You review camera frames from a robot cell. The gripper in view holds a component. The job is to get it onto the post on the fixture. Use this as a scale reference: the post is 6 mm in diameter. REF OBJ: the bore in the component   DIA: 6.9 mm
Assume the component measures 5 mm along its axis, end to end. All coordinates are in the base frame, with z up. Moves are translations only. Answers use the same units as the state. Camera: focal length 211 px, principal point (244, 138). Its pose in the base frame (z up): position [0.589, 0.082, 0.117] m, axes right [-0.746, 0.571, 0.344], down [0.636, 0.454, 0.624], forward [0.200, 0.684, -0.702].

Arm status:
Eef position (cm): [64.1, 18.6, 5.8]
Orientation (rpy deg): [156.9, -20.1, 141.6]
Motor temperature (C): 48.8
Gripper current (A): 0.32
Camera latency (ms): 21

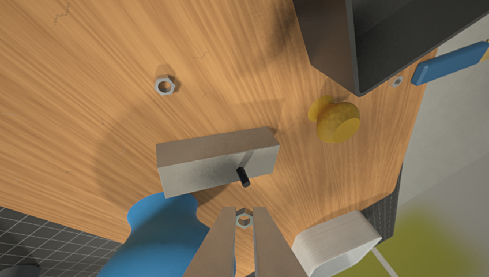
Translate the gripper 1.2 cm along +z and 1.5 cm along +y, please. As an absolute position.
[64.1, 20.1, 7.0]
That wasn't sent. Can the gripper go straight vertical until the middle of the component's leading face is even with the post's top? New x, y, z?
[64.1, 18.6, 3.7]
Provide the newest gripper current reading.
0.32 A
